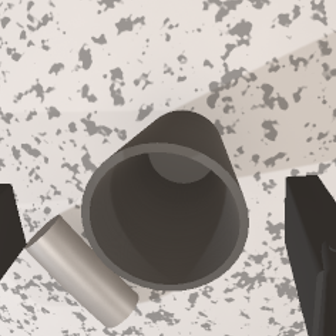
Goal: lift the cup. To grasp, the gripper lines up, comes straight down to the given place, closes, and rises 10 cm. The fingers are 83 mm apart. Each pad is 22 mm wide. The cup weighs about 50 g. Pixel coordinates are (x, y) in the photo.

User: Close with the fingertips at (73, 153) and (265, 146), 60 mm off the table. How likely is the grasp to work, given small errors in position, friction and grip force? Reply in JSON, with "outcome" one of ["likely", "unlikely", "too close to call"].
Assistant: {"outcome": "too close to call"}
